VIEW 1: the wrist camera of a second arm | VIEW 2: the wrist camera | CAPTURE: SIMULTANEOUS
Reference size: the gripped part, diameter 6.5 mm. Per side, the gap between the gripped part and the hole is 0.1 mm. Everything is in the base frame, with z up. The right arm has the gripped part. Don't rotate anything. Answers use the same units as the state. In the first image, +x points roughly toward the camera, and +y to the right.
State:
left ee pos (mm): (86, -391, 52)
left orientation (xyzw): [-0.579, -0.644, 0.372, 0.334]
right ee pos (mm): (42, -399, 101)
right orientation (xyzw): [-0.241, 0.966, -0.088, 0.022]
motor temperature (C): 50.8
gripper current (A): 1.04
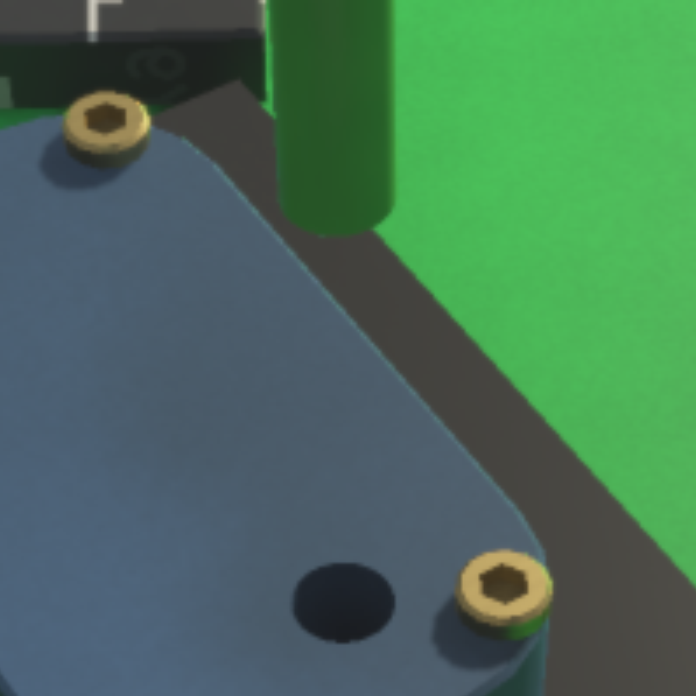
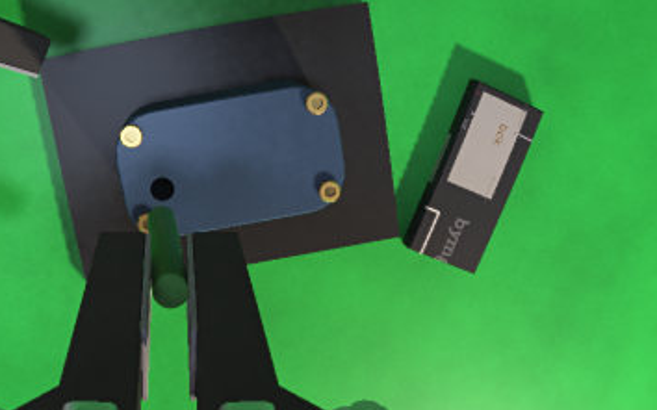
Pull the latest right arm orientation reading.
[-0.241, 0.966, -0.088, 0.022]
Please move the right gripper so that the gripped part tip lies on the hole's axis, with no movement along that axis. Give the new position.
(42, -399, 101)
